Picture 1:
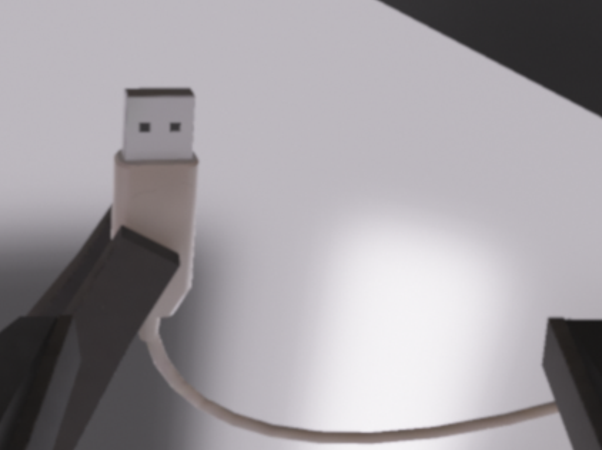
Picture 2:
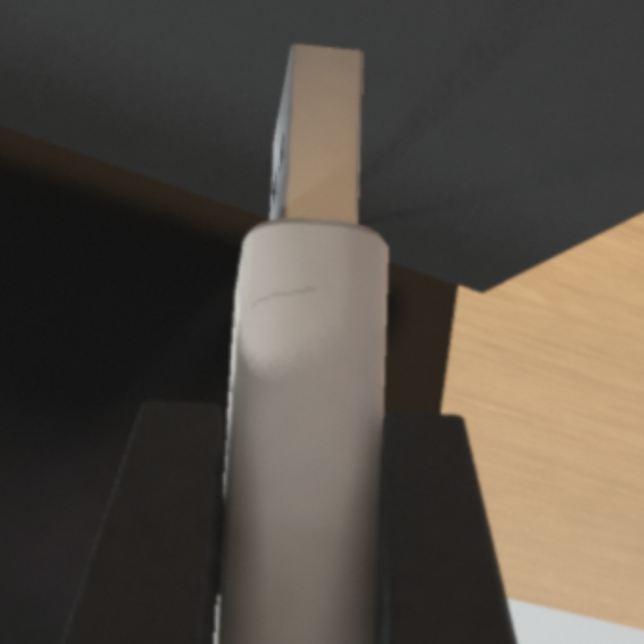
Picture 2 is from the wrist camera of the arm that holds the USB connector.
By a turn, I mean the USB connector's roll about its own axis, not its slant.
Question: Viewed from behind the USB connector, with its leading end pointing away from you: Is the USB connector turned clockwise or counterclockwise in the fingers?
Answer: clockwise
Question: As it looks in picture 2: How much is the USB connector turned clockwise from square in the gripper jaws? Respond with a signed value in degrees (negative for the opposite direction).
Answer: 6
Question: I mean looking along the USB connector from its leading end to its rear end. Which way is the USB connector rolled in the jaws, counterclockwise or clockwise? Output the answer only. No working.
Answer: counterclockwise
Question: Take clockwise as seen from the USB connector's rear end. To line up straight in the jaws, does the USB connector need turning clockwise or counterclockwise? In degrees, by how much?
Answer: 6 deg counterclockwise
